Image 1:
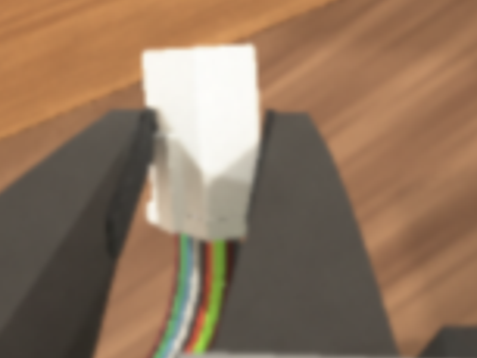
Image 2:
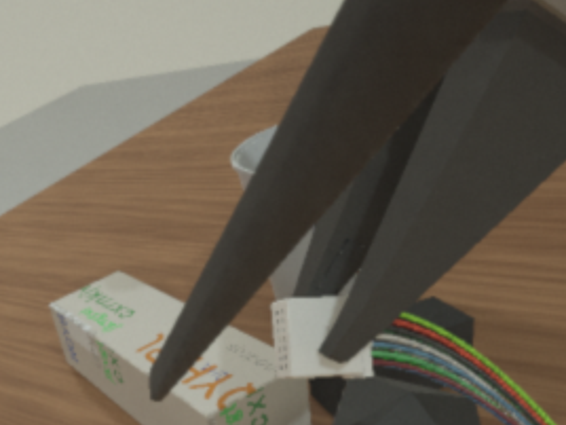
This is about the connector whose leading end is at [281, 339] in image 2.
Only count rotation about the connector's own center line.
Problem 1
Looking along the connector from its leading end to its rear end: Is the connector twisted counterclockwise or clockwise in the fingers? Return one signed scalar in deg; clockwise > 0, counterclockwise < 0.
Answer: -28
